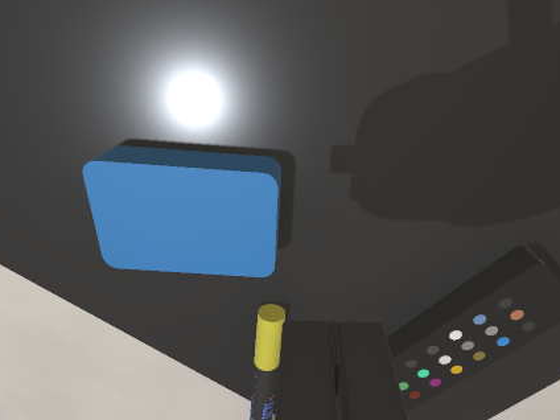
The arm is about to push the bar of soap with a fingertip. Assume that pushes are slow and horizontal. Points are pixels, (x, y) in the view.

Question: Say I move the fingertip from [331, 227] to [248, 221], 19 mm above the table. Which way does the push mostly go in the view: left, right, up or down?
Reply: left

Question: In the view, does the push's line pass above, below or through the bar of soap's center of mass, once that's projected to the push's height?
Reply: Through it

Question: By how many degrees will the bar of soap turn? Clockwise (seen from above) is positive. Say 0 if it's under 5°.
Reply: 0
